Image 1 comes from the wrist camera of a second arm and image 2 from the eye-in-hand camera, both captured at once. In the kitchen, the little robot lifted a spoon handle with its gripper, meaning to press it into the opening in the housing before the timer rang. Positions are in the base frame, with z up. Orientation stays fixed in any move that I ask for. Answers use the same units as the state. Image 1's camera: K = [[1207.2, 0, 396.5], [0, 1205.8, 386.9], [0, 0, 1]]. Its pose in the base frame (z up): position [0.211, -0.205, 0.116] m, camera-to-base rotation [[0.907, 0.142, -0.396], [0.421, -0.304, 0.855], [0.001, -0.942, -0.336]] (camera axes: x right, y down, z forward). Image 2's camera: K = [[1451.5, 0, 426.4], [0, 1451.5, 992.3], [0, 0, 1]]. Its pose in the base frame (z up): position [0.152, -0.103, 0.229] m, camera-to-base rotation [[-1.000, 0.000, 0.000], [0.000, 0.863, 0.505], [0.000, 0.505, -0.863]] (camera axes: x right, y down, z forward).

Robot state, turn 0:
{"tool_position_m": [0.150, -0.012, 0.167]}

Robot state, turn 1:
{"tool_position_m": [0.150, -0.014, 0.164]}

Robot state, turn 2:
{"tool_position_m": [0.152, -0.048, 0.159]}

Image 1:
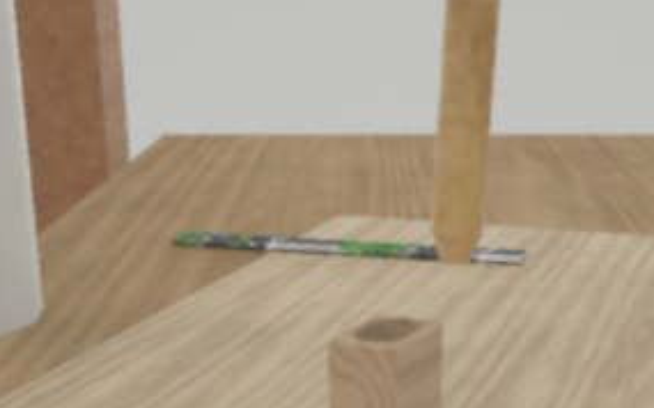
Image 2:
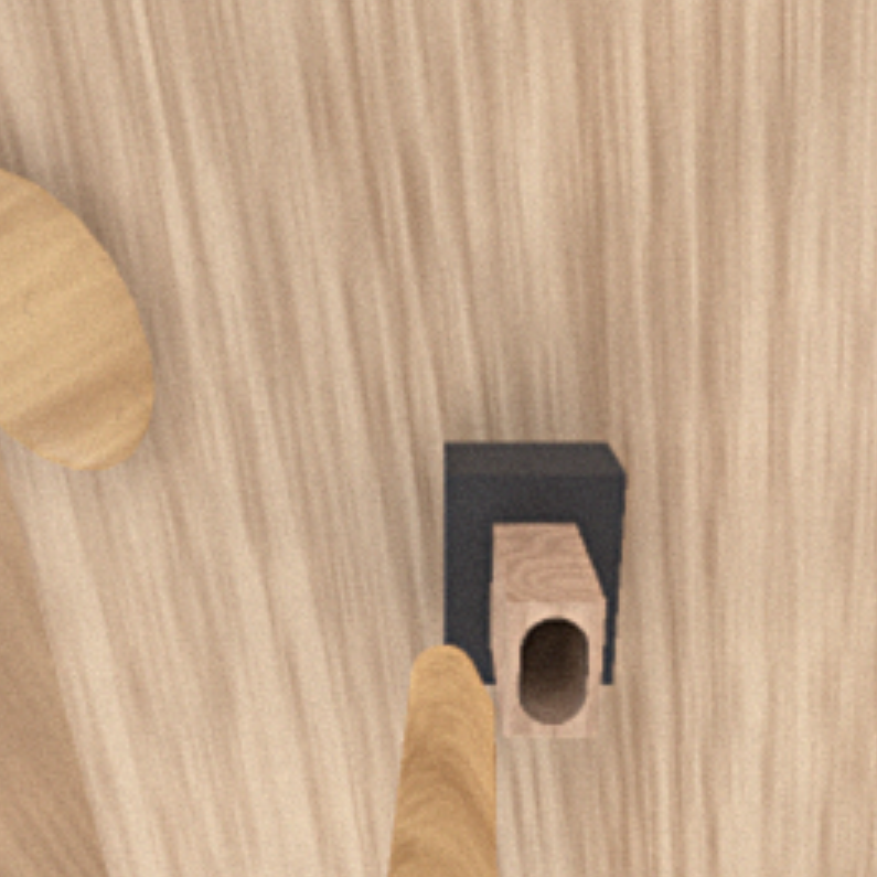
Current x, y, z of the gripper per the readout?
[0.152, -0.048, 0.159]

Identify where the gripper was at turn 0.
[0.150, -0.012, 0.167]
